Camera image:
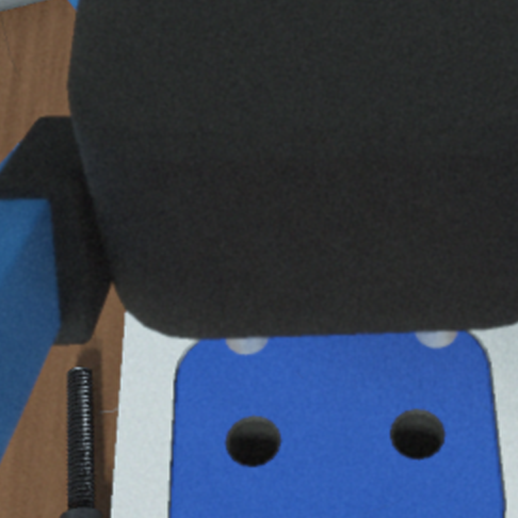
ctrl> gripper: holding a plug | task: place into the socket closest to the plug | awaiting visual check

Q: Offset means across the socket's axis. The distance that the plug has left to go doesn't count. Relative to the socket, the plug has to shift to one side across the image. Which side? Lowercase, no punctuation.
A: left
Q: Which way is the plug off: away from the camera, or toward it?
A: toward
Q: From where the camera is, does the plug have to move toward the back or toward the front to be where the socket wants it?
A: back
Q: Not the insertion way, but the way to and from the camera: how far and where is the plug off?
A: 1.6 mm too close to the camera
